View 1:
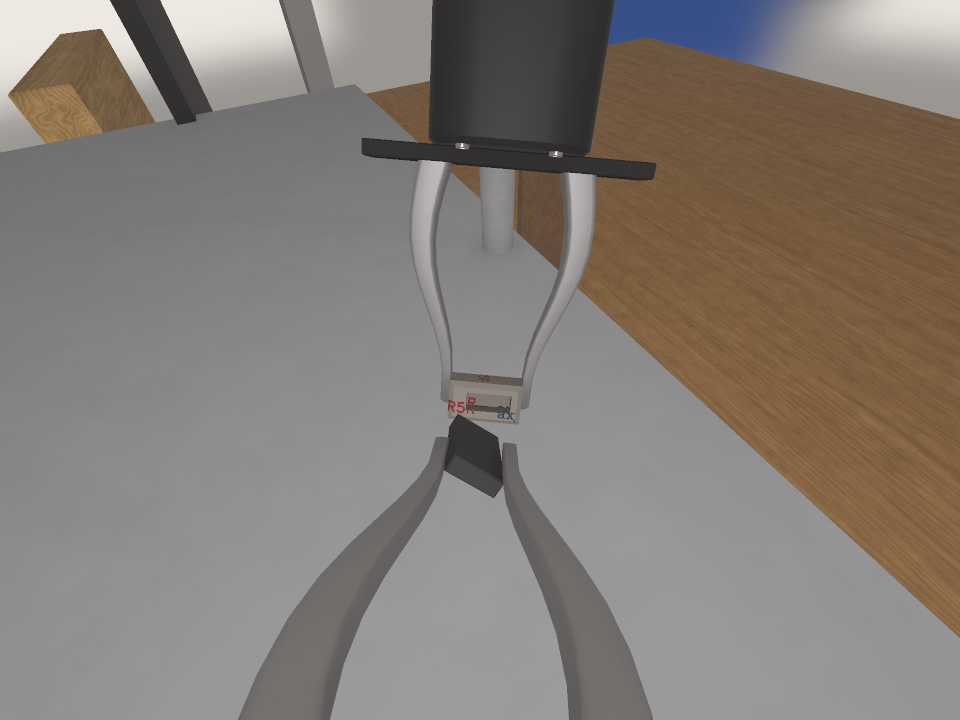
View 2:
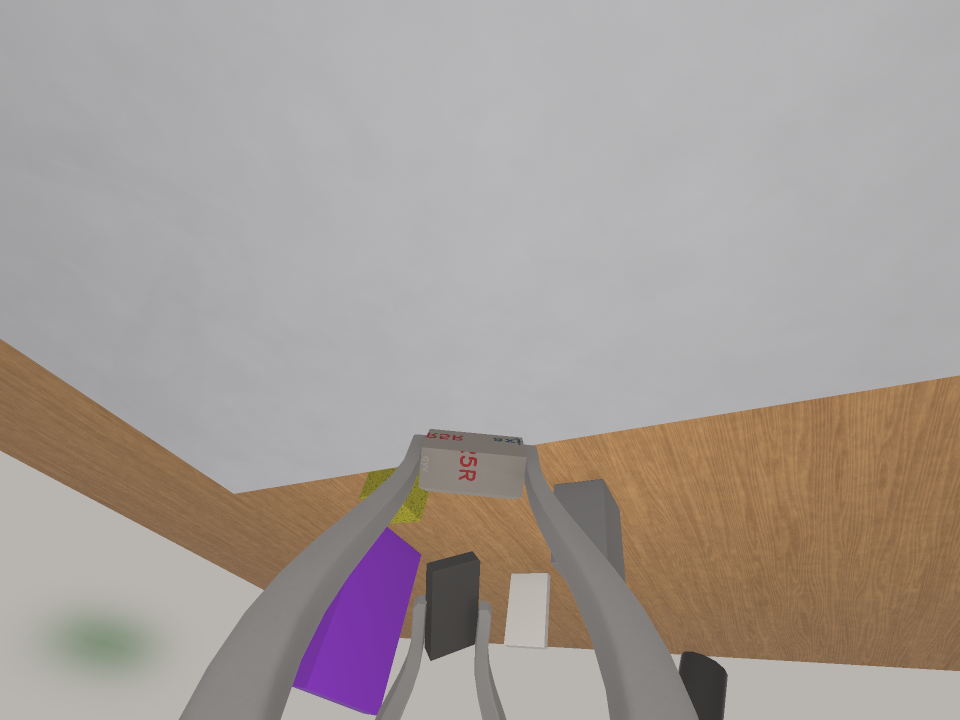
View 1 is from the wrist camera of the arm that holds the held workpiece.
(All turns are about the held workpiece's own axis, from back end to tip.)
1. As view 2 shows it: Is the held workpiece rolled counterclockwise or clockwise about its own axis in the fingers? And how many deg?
Counterclockwise, 27.8 degrees
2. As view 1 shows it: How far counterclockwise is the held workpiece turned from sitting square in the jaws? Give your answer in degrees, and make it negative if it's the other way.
-27.8
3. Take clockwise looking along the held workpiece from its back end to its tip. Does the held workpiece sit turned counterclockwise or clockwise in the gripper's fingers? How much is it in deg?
Clockwise, 27.8 degrees
